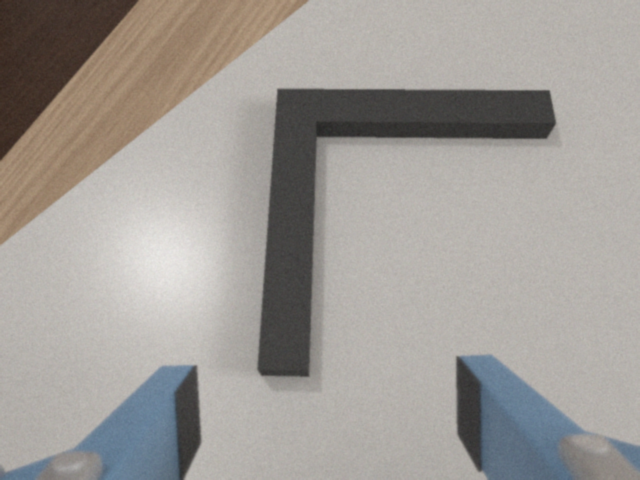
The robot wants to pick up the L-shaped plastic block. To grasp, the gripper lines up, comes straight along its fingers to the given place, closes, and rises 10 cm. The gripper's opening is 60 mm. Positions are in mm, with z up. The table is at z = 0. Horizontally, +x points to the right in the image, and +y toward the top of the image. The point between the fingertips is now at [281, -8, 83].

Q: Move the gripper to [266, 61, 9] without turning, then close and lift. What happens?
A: It's held firmly, and lifts cleanly.
